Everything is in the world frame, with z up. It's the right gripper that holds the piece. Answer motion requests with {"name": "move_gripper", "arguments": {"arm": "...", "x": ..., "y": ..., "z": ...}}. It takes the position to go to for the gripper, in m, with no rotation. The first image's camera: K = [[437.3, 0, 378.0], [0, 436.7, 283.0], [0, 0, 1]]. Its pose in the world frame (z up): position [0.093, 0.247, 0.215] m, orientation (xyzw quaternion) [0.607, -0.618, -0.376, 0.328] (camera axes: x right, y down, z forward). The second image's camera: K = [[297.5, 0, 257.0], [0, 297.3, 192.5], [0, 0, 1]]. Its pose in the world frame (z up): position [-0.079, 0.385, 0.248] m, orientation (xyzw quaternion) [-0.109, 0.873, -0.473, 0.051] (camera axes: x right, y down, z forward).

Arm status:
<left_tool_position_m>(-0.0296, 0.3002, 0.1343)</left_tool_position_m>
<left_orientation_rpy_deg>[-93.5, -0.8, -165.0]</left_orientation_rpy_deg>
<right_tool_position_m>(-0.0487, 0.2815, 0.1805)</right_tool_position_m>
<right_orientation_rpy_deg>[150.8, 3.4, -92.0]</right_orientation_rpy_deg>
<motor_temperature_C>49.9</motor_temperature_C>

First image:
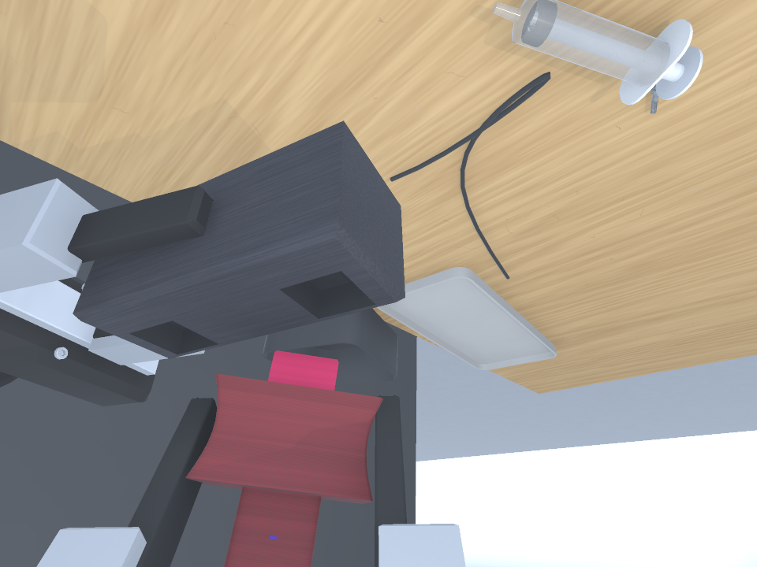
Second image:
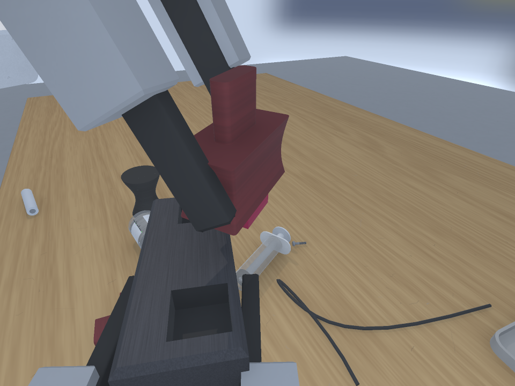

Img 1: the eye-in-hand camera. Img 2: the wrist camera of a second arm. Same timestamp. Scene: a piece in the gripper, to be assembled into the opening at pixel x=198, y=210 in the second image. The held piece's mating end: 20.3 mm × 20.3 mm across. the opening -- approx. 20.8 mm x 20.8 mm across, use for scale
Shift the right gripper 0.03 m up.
{"name": "move_gripper", "arguments": {"arm": "right", "x": -0.0487, "y": 0.2815, "z": 0.2105}}
